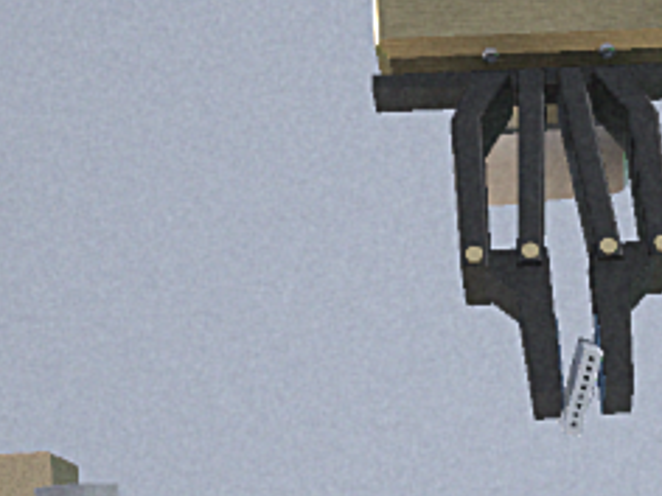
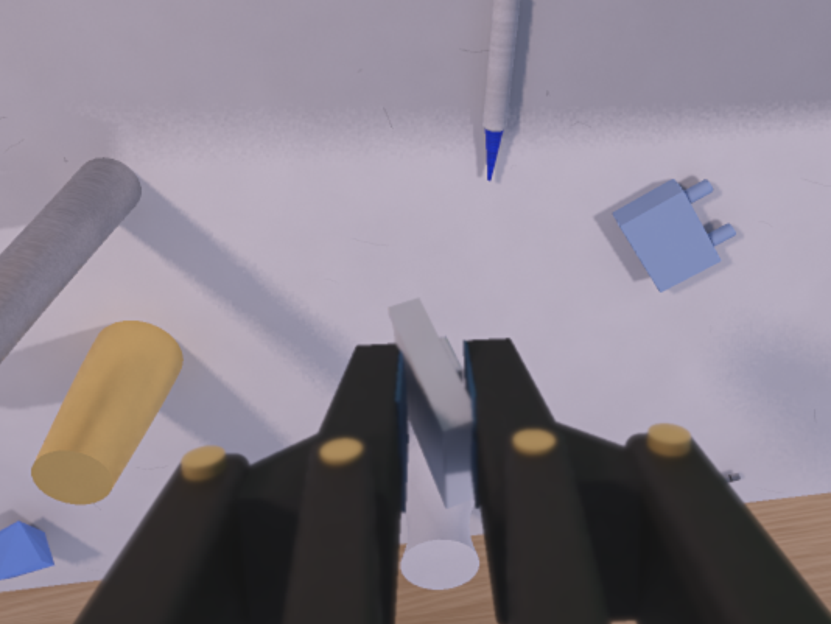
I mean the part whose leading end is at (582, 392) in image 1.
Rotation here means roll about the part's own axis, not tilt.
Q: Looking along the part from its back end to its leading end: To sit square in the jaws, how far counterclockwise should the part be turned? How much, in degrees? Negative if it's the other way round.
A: -19
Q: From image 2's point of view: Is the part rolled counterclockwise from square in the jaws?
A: yes
